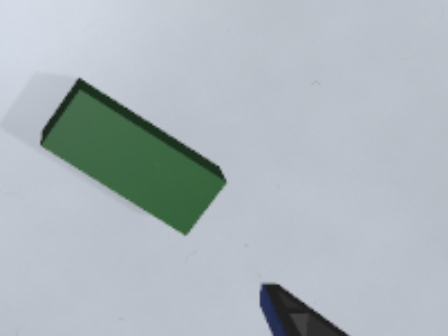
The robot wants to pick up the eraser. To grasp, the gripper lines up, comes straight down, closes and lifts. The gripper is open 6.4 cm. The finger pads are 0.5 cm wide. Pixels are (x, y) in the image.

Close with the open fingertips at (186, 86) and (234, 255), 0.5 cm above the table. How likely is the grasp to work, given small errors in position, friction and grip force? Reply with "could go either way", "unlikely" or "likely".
unlikely
